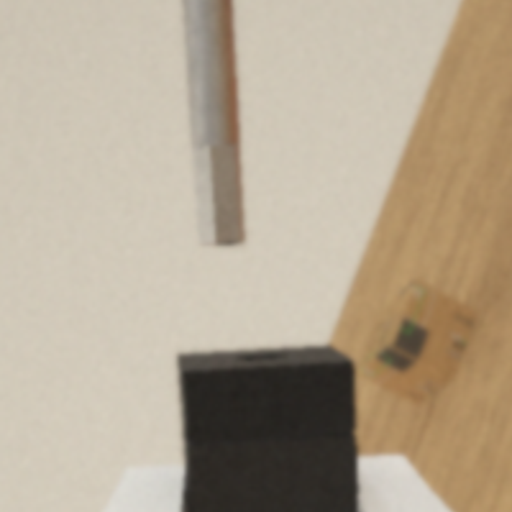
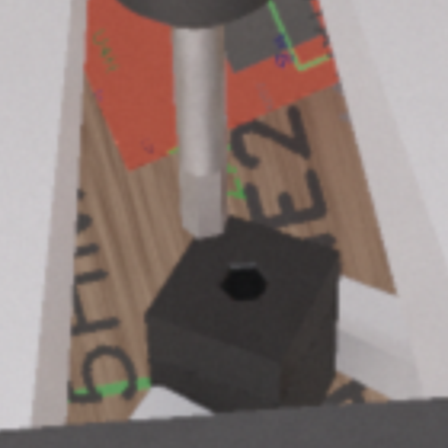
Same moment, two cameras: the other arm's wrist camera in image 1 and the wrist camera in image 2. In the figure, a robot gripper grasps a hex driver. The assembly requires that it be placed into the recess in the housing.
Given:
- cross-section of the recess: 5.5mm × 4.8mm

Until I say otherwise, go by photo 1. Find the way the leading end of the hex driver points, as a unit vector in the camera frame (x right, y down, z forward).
[0.04, 0.96, 0.27]
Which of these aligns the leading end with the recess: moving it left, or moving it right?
Right
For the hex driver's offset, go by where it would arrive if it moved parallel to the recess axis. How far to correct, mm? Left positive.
-3.5 mm
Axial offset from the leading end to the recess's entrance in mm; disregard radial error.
11.7 mm
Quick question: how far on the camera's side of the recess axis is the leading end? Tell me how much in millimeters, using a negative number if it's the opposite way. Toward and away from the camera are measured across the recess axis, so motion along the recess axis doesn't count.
-2.8
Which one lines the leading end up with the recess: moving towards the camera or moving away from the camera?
Towards
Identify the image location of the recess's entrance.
(261, 356)
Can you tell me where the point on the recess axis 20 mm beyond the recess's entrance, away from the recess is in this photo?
(250, 161)
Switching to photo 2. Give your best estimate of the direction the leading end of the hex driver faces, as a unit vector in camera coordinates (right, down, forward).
[0.00, 0.78, 0.62]
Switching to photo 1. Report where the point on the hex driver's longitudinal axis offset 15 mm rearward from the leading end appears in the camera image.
(213, 96)
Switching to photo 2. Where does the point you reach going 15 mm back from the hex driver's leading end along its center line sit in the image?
(201, 123)
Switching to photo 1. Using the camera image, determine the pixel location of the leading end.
(222, 245)
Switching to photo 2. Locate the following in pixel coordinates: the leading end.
(205, 223)
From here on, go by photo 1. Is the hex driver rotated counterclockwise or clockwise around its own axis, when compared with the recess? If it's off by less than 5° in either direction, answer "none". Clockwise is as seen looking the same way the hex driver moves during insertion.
Counterclockwise
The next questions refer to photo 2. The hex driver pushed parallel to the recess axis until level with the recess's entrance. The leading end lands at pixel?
(208, 293)
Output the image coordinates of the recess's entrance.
(244, 281)
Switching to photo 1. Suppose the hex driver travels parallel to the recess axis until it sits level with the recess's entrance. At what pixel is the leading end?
(228, 355)
